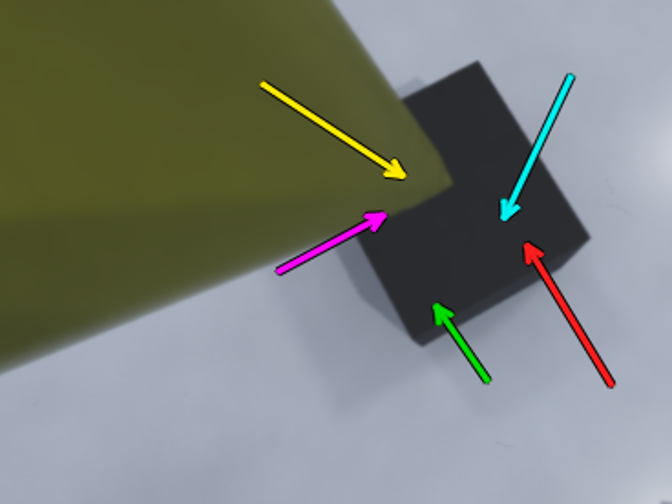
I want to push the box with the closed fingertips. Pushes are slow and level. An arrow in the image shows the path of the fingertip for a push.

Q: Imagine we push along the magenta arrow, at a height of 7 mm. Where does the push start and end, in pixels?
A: From (279, 271) to (383, 215)

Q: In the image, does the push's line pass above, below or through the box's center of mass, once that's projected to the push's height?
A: Above it

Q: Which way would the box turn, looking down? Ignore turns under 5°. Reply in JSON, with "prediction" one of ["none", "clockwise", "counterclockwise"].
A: {"prediction": "clockwise"}
